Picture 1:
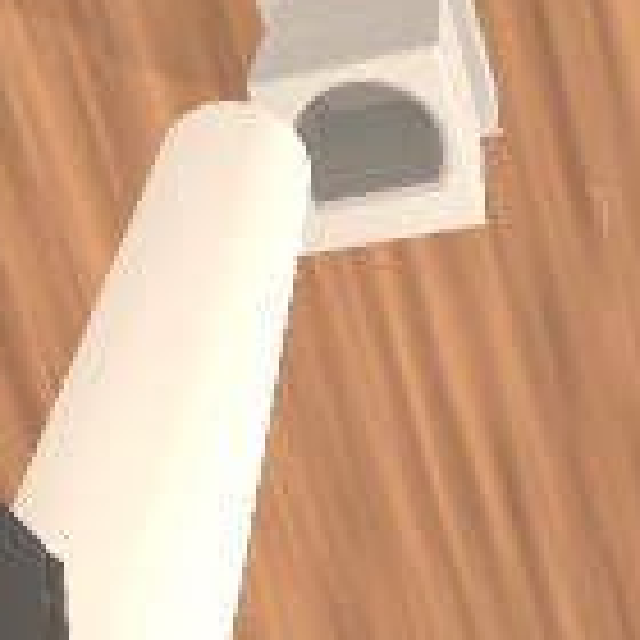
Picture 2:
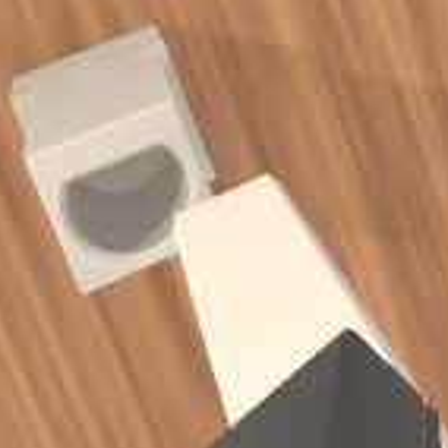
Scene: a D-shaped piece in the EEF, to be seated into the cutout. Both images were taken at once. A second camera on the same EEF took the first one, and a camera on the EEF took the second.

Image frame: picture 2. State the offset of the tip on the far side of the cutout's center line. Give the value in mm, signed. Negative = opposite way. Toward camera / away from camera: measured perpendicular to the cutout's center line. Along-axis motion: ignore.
4.8
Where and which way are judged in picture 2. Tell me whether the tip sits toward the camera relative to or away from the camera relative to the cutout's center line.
Away
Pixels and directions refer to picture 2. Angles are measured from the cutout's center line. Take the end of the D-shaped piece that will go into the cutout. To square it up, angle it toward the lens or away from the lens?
Toward the lens
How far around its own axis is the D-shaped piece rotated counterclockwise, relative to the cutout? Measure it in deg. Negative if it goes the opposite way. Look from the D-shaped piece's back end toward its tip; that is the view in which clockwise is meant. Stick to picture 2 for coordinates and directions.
1
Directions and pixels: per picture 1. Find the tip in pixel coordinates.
(233, 171)
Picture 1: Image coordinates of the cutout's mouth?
(364, 155)
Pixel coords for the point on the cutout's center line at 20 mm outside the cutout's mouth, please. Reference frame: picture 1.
(353, 238)
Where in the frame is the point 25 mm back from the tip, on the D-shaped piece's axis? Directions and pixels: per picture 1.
(197, 295)
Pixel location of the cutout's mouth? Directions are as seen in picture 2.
(128, 197)
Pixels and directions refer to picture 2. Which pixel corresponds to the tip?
(234, 224)
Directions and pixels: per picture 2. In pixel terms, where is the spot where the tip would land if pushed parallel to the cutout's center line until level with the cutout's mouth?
(222, 198)
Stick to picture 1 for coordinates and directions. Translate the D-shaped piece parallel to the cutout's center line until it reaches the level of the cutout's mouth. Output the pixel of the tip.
(247, 131)
